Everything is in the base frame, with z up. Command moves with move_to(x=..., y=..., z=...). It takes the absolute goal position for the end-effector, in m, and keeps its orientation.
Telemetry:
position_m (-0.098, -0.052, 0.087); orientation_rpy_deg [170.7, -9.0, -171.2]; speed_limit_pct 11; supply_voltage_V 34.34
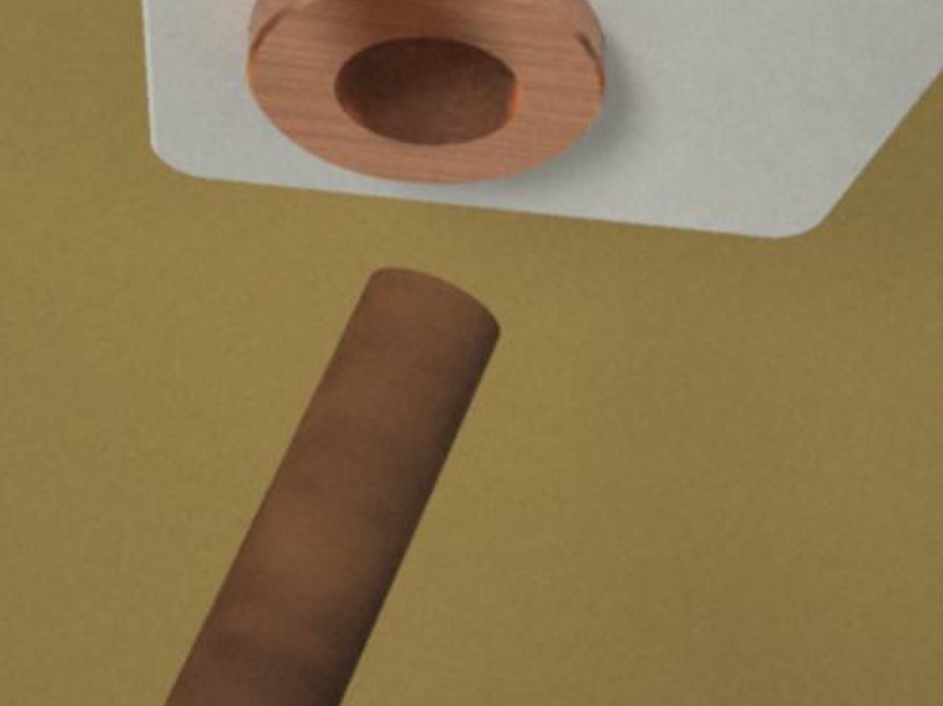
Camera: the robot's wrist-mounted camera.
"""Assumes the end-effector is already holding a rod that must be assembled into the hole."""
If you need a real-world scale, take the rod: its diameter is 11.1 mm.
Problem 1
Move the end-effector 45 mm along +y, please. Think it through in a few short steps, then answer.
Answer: Now at (-0.098, -0.052, 0.087)
Move by (0.000, 0.045, 0.000)
x: -0.098 + 0.000 = -0.098
y: -0.052 + 0.045 = -0.007
z: 0.087 + 0.000 = 0.087
=> move_to(x=-0.098, y=-0.007, z=0.087)
